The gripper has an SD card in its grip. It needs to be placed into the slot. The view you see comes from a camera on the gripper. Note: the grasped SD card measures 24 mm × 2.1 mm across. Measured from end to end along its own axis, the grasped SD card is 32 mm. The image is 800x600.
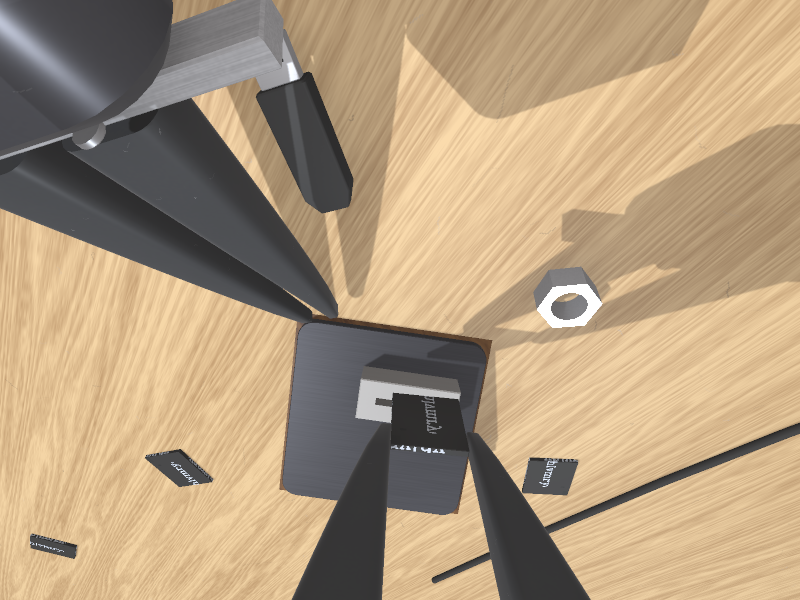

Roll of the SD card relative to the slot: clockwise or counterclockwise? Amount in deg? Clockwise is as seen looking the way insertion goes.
2 degrees counterclockwise
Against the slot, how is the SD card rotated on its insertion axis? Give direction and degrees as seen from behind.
Anticlockwise 2°
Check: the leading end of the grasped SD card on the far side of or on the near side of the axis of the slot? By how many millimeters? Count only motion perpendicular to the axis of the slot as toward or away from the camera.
6 mm to the near side
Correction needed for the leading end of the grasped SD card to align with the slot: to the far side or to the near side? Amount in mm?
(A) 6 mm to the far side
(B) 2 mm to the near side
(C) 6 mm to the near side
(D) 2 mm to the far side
A
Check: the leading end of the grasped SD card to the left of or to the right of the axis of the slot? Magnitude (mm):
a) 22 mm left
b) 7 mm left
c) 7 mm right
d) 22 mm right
c
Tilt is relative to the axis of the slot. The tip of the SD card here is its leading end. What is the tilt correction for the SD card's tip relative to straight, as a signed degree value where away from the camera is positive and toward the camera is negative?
+5°
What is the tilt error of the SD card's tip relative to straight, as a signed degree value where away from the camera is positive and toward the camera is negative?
-5°
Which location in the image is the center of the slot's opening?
[407, 405]
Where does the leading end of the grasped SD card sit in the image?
[425, 398]
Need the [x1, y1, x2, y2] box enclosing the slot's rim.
[375, 397, 440, 413]
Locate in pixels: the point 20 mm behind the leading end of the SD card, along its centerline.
[427, 428]
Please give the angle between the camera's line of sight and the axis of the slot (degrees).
25
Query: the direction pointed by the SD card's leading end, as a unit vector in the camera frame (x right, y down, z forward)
[0.01, -0.31, 0.95]
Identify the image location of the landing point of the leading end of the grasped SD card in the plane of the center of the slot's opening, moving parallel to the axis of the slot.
[424, 390]
